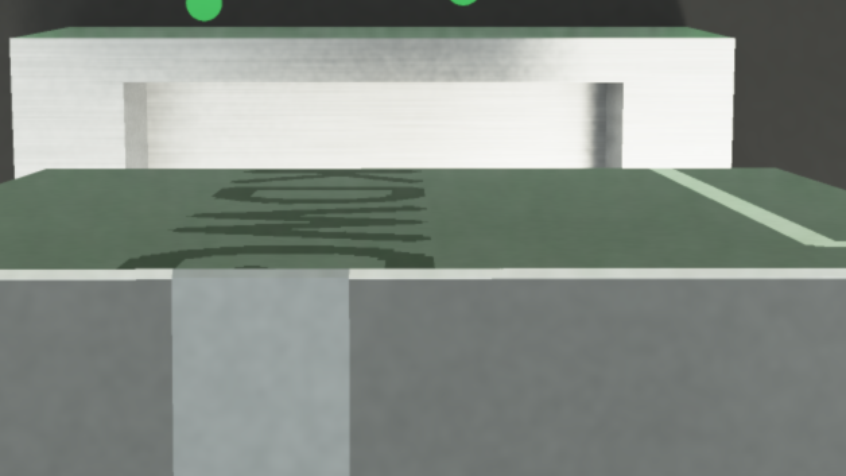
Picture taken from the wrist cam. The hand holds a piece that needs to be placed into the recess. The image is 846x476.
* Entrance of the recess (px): (374, 252)
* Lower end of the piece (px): (411, 405)
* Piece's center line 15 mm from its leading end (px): (412, 465)
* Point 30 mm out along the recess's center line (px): (366, 315)
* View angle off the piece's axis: 16 degrees
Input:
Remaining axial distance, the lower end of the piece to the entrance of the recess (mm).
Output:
Can't tell exactly when looking along the axis: about 48 to 66 mm. A look from the side would settle it.
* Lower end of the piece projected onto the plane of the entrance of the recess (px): (411, 238)
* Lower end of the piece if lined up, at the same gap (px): (352, 428)
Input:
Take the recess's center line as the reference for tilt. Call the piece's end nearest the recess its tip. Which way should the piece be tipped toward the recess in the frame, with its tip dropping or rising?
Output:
rising
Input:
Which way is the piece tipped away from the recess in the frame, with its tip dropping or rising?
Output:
dropping
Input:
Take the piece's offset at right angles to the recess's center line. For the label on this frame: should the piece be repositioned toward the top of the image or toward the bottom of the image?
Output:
Bottom
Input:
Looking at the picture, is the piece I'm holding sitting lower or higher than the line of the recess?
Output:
higher
